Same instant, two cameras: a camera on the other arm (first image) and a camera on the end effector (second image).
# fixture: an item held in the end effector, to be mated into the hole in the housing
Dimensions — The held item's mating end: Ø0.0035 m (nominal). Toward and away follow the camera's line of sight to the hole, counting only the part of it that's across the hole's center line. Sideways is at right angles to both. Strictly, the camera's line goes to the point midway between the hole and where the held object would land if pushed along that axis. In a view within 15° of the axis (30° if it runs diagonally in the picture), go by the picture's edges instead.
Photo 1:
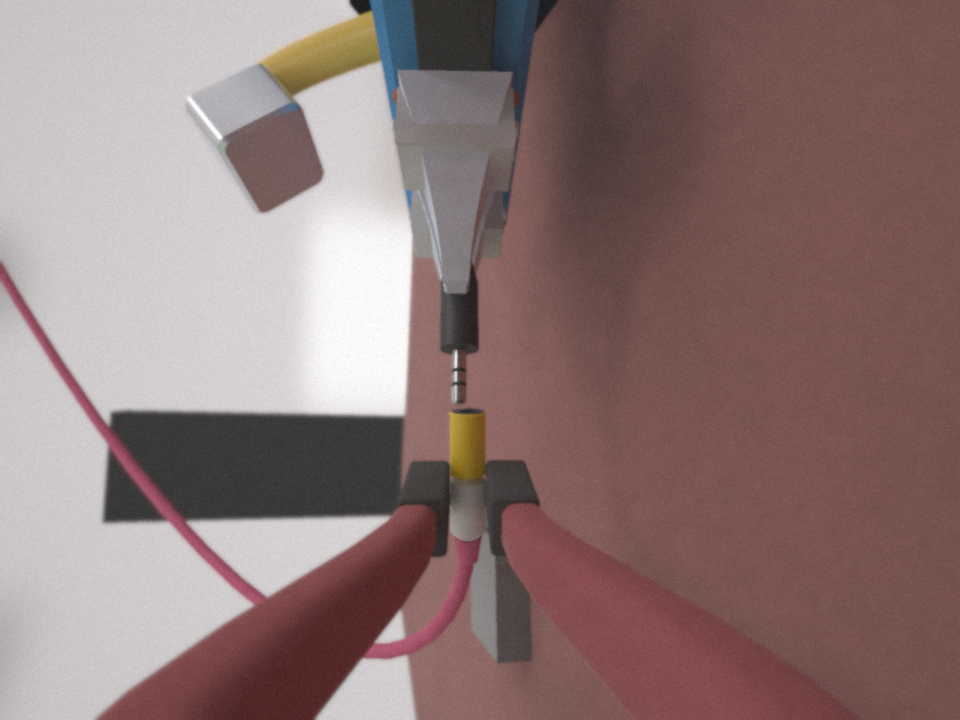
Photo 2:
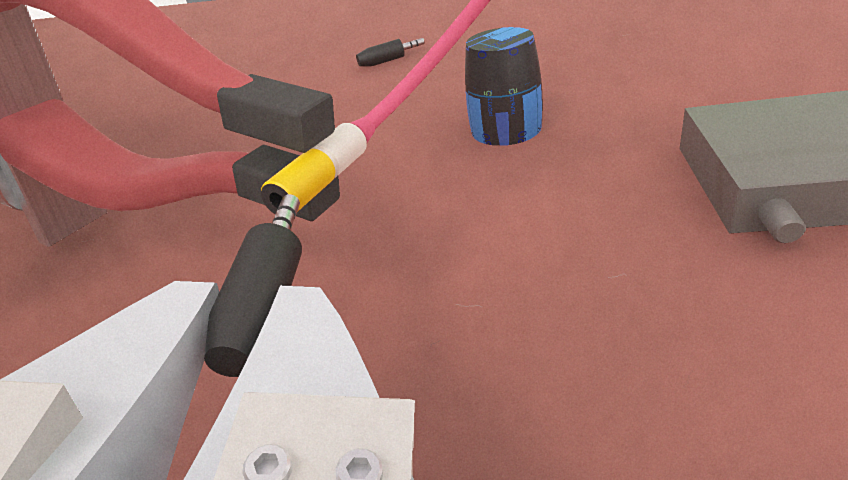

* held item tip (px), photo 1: (459, 403)
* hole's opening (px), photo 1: (467, 411)
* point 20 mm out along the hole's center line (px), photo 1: (467, 326)
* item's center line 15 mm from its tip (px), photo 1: (459, 345)
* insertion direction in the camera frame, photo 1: [0.00, 1.00, 0.09]
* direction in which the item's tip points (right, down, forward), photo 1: [0.01, 0.95, -0.30]
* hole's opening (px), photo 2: (277, 200)
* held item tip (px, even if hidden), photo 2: (291, 200)
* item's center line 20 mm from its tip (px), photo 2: (264, 268)
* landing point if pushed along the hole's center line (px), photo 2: (294, 197)
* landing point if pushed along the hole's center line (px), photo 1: (459, 408)

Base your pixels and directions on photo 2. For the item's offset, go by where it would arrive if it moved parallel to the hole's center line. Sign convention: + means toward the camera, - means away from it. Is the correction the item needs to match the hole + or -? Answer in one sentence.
The correction is -.

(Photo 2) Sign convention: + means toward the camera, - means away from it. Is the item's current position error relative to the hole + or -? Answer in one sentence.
The error is +.

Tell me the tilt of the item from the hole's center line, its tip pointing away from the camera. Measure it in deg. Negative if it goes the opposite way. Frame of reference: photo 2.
16.0
